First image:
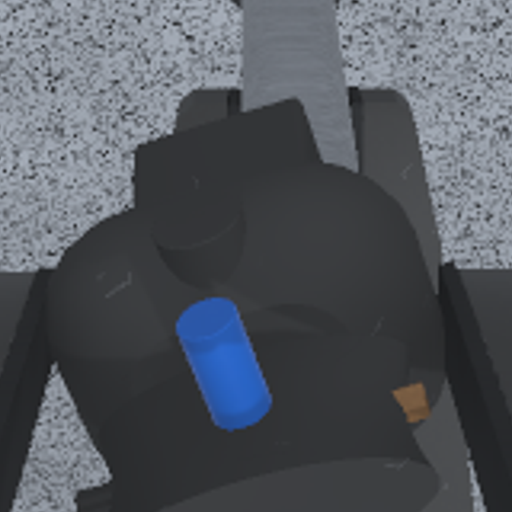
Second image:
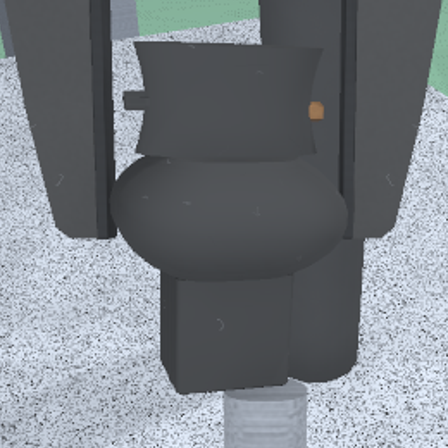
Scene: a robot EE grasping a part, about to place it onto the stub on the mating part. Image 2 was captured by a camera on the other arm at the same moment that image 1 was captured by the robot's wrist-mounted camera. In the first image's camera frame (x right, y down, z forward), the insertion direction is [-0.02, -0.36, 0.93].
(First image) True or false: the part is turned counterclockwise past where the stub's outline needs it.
True

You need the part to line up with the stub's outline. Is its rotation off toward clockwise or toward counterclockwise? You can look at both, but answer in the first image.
It's off toward counterclockwise.

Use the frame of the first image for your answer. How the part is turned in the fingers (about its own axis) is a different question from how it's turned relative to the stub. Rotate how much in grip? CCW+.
-17°

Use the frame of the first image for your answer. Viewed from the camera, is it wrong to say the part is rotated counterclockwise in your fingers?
No

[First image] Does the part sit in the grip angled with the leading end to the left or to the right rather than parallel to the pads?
Left

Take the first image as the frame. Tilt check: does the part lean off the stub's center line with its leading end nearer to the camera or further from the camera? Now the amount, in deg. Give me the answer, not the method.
3 deg nearer

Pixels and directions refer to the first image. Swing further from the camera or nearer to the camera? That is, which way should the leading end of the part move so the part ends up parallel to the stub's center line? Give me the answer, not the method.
Further

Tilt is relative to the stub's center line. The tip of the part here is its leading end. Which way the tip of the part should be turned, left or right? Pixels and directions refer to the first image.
It should be turned to the right.

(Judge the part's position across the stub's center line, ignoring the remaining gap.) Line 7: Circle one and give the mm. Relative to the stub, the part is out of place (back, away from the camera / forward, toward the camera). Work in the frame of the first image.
Forward, toward the camera, 4.9 mm

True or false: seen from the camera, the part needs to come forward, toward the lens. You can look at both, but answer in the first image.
False

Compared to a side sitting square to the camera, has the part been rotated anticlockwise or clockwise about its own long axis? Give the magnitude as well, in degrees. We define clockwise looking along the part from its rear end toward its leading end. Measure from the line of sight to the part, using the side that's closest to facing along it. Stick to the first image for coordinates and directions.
14 deg anticlockwise

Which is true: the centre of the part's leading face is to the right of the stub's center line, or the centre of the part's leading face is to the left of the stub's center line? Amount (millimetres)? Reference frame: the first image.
6.0 mm left

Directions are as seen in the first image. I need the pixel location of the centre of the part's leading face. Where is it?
[236, 176]

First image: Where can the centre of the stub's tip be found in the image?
[302, 216]

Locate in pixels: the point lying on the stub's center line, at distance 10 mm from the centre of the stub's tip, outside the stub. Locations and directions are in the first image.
[307, 275]

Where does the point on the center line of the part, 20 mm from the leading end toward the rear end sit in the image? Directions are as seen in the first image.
[247, 308]

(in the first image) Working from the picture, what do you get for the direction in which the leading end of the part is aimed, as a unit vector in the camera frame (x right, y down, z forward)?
[-0.06, -0.40, 0.91]

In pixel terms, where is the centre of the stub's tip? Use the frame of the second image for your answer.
[265, 389]

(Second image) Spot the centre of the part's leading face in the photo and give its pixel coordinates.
[222, 372]

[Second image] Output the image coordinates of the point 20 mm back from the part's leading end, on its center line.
[226, 235]

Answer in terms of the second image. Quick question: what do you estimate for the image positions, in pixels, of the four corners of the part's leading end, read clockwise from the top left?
[159, 359], [262, 351], [289, 385], [176, 396]

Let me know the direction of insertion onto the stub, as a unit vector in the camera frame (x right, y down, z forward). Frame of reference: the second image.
[0.00, 0.94, 0.34]

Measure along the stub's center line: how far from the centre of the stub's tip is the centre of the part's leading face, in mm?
0.7 mm

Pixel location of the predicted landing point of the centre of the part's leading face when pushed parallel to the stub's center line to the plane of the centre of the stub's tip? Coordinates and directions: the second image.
[222, 377]

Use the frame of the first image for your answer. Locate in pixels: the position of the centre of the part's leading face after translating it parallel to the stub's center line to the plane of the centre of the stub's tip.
[236, 172]
